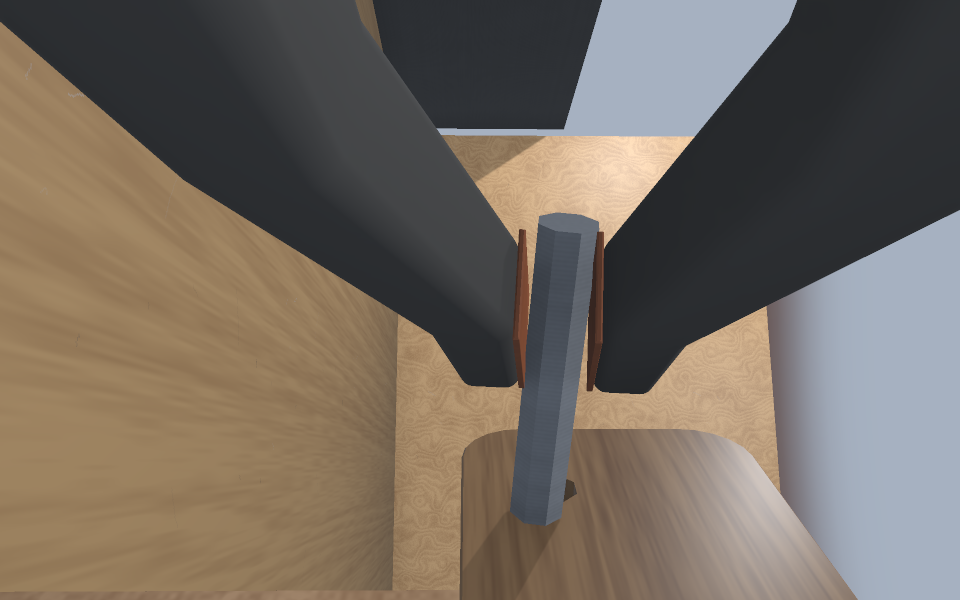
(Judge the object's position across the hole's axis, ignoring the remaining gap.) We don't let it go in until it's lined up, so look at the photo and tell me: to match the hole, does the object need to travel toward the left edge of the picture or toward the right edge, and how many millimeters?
Toward the right edge, 1.9 mm
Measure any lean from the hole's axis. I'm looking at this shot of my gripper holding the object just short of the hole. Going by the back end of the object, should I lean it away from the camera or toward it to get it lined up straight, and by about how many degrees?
Away from the camera, 7.2°
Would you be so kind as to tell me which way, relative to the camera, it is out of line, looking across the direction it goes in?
Toward the camera
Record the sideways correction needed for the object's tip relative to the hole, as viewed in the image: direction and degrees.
Right, 3.9°
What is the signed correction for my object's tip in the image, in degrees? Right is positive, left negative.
3.9°
